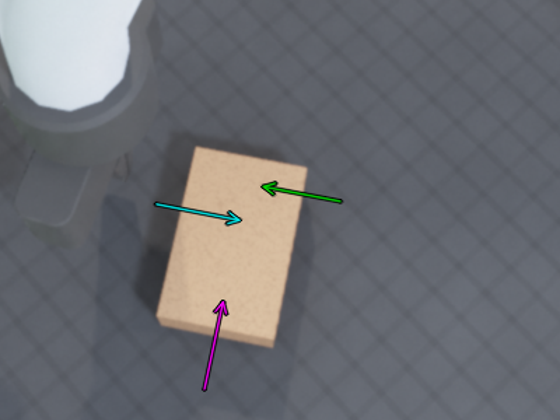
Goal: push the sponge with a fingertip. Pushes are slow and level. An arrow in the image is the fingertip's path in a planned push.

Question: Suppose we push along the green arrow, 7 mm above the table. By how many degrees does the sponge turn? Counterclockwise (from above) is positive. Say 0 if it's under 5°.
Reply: 25
